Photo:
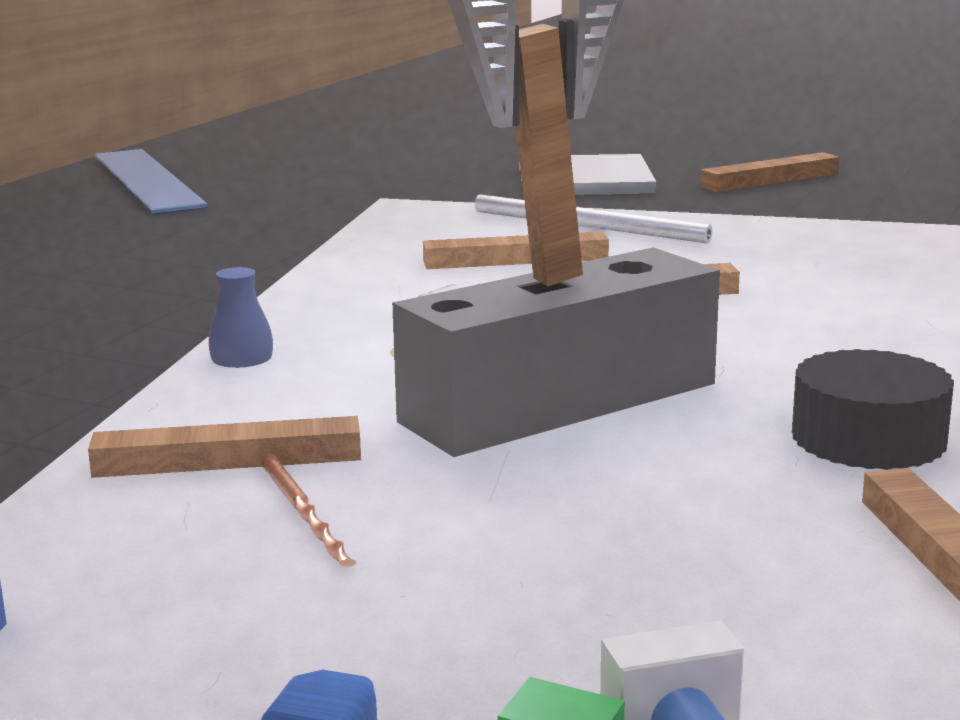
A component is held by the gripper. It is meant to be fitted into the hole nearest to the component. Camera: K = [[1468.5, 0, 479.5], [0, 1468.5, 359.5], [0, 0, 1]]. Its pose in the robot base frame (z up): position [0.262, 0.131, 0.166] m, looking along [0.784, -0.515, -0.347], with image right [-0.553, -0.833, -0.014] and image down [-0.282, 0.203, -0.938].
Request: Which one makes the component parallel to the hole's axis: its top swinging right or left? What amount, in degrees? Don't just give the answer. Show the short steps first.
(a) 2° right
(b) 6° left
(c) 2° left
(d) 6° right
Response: Bottom at (558, 276)
50 mm back along its center line: (540, 111)
If it were straight, that would be at (559, 106)
The difference has a component of 18.8 px left
At about 3.57 px/mm, that's 18.8 / 3.57 = 5.3 mm
Its top leans asin(5.3 / 50) = 6° that way, so its bottom points right
Answer: d

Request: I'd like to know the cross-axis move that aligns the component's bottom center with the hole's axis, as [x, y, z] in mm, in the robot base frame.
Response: [0.1, 4.8, 0.0]

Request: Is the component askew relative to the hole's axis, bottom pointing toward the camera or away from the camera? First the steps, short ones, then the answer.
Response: If it were straight, the component would be seen about 73° from end-on
It's seen about 68° from end-on
Its top leans 73 - 68 = 5° toward the camera, so its bottom points away from the camera
Answer: Away

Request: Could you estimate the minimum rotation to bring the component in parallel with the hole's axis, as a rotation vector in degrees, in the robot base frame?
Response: [8, 1, 0]

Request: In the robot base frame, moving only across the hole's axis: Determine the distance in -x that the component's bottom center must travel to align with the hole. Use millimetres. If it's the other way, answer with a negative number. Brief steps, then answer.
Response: Move right ≈ -3.9 mm, along [-0.59, -0.81, 0.00]
Move away from the camera ≈ -2.8 mm, along [0.81, -0.59, 0.00]
x: -3.9 × -0.59 + -2.8 × 0.81 = 0.0 mm
Answer: 0.0

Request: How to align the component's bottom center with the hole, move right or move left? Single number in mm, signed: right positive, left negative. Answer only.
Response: -3.9

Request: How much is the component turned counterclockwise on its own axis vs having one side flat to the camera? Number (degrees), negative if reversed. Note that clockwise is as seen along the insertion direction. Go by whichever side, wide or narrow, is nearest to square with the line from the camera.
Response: 29

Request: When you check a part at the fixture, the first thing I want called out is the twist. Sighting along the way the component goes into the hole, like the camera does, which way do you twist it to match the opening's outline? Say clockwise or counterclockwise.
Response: counterclockwise

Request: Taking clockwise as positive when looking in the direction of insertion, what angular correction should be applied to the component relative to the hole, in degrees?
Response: -5°

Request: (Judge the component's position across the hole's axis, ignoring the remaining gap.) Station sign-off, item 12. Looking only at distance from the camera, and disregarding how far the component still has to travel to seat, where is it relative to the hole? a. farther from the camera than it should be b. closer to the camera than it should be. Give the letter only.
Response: a

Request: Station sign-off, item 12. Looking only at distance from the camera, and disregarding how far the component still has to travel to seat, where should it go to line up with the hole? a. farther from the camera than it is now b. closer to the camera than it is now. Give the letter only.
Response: b
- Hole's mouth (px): (544, 286)
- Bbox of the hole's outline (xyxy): [517, 278, 572, 294]
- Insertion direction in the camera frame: [0.01, 0.94, 0.35]
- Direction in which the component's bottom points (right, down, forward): [0.12, 0.90, 0.42]
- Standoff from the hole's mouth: 2.1 mm
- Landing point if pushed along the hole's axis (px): (558, 283)
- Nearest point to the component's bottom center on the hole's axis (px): (544, 279)
